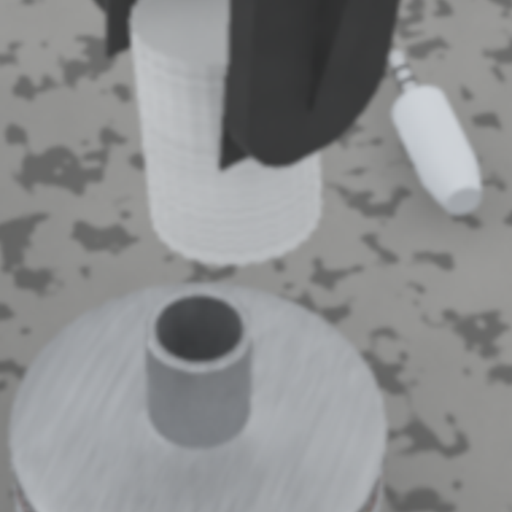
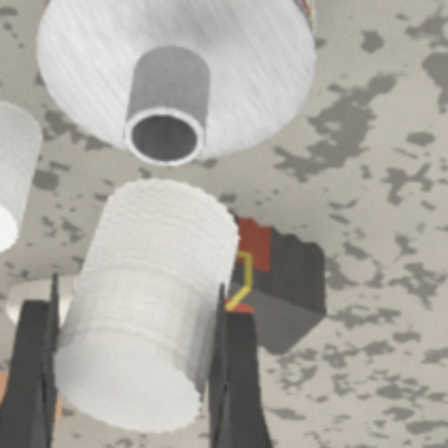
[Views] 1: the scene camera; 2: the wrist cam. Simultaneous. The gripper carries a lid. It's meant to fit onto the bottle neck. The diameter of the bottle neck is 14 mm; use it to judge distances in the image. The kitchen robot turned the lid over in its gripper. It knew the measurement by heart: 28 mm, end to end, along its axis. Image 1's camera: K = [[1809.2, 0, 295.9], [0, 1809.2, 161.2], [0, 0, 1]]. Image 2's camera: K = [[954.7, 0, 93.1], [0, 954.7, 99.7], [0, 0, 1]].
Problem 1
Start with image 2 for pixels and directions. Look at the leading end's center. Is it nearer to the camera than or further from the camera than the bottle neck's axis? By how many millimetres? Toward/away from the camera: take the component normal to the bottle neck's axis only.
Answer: nearer, 3.7 mm
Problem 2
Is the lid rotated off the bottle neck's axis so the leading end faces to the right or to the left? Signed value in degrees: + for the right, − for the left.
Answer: 7.7
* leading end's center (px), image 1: [236, 209]
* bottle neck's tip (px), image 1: [199, 328]
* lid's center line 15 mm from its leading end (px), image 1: [229, 109]
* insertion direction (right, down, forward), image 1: [-0.04, 0.72, 0.69]
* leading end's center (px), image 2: [170, 226]
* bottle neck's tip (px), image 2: [163, 138]
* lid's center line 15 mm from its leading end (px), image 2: [147, 306]
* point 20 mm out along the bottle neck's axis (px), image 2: [152, 230]
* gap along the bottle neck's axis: 21.8 mm
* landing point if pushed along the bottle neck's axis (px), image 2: [181, 125]
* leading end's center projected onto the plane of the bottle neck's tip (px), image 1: [234, 328]
